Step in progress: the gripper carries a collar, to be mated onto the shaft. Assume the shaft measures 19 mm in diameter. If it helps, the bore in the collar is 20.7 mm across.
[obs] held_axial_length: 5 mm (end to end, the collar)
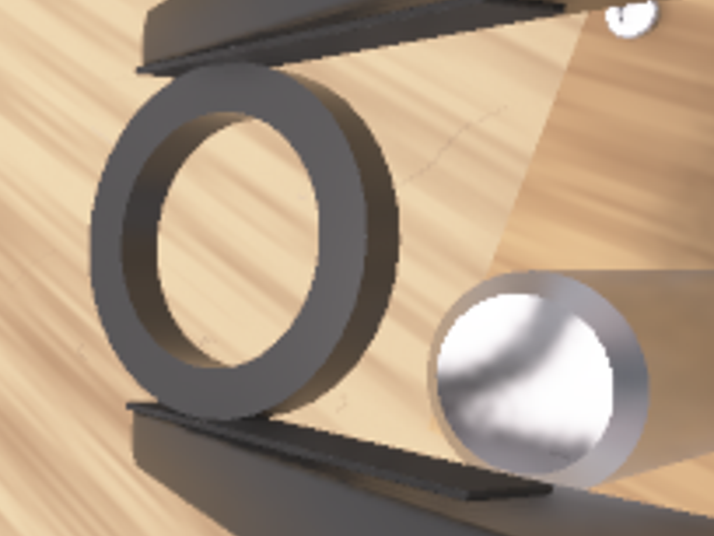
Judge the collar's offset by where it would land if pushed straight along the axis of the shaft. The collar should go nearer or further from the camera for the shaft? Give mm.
Nearer, 14.4 mm.
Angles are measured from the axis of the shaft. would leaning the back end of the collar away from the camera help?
no
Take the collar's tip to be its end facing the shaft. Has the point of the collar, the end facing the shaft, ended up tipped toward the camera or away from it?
Toward the camera
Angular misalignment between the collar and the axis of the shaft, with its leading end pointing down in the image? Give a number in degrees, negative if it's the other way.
3
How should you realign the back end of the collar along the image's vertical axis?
Tilt it down
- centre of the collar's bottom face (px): (248, 243)
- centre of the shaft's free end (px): (520, 384)
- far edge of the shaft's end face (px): (436, 384)
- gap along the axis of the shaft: 16.7 mm
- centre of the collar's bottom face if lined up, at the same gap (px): (418, 398)
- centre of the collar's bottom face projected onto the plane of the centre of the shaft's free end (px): (357, 245)
